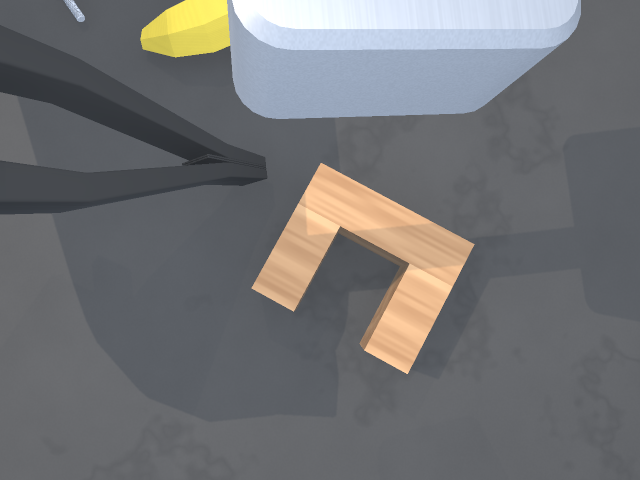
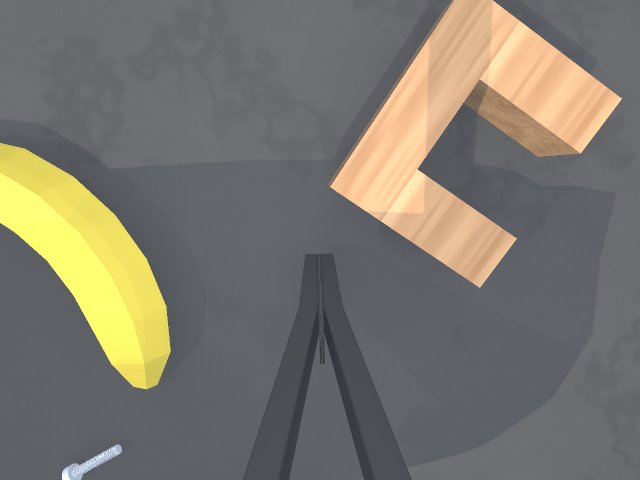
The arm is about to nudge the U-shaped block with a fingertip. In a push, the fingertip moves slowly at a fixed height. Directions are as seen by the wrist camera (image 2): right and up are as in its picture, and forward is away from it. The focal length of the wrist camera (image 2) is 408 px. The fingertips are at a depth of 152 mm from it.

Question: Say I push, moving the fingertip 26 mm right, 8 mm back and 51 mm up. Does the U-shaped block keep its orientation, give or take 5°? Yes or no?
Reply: No

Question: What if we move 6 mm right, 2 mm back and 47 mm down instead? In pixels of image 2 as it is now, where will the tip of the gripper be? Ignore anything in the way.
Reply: [335, 394]
